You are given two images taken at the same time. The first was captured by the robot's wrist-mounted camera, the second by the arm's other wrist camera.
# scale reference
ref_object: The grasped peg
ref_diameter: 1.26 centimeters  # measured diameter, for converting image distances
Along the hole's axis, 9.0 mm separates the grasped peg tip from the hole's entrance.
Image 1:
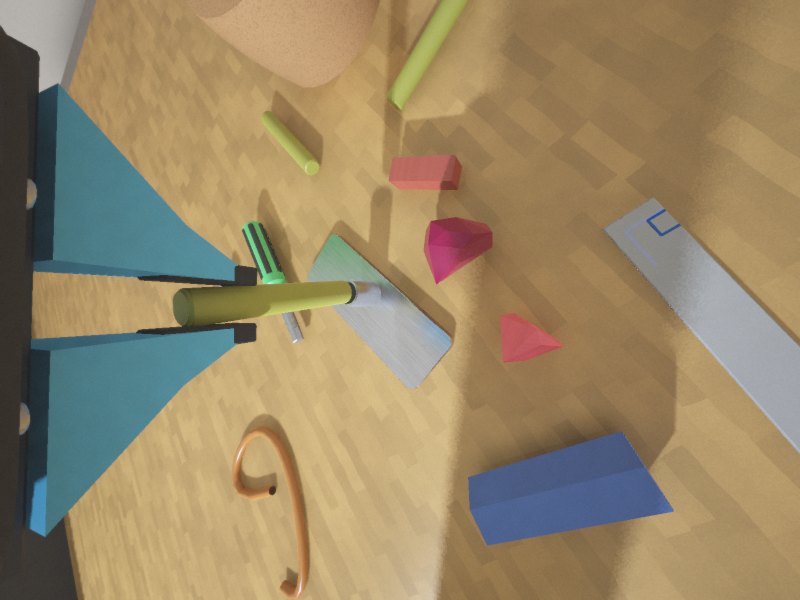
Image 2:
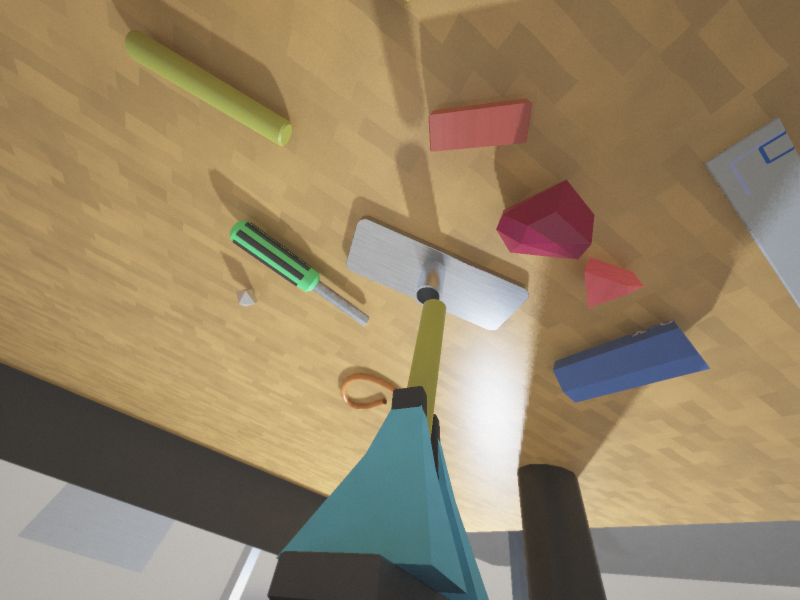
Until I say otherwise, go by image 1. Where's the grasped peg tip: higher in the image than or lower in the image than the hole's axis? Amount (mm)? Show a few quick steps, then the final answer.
Tip at [343, 291], hole at [346, 292]
Gap along the axis ≈ 9.0 mm
Pushed straight in, it lands at [353, 292]
Its miss has a component of 0.7 px toward the top of the picture
Scale that way ≈ 1.72 px/mm
Offset = 0.7 / 1.72 = 0.4 mm
Answer: higher, 0.4 mm
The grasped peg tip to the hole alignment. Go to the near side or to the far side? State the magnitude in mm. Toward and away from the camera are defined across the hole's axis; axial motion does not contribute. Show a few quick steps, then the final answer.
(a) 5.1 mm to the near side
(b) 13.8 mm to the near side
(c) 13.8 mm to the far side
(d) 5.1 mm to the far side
Image 1: tip at [343, 291], hole at [346, 292]
Image 2: tip at [434, 305], hole at [427, 296]
Let g be the gap along the axis, d the offset away from image 1's camera, and s the offset downward in image 1
s ≈ -0.4 mm
In image 1 it looks 1.5 mm out along the axis: 0.62 g + 0.79 d = 1.5
In image 2 it looks 4.7 mm across the axis (right is positive): -0.94 d + 0.35 s = 4.7
Solving: g = 9.0 mm, d = -5.1 mm
Answer: d
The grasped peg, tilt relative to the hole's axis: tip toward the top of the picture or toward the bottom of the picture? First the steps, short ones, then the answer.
Tip at [343, 291]
50 mm back along its center line: [259, 300]
If it were straight, that would be at [261, 286]
The difference has a component of 13.7 px toward the bottom of the picture
At about 2.57 px/mm, that's 13.7 / 2.57 = 5.3 mm
Its tail end leans asin(5.3 / 50) = 6° that way, so its tip points toward the top of the picture
Answer: up
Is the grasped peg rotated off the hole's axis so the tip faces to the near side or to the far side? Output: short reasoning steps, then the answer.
Tip at [343, 291]
50 mm back along its center line: [259, 300]
If it were straight, that would be at [261, 286]
The difference has a component of 2.3 px to the far side
At about 1.68 px/mm, that's 2.3 / 1.68 = 1.4 mm
Its tail end leans asin(1.4 / 50) = 2° that way, so its tip points to the near side
Answer: near side
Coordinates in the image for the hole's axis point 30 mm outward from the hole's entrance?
[308, 290]
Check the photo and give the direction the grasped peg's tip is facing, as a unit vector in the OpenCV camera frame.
[0.49, -0.08, 0.87]
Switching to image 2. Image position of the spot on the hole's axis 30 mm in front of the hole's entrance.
[420, 335]
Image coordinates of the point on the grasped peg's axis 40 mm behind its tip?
[424, 371]
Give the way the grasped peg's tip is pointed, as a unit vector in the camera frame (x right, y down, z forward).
[0.21, -0.72, 0.66]
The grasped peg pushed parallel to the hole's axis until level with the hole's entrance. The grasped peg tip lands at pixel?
[436, 295]
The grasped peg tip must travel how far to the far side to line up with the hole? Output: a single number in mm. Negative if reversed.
2.1
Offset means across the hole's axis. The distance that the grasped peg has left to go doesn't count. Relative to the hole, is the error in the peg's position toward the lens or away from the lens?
Toward the lens
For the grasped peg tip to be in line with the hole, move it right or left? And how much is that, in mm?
left, 4.7 mm
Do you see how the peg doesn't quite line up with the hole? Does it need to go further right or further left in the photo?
It needs to go further left.
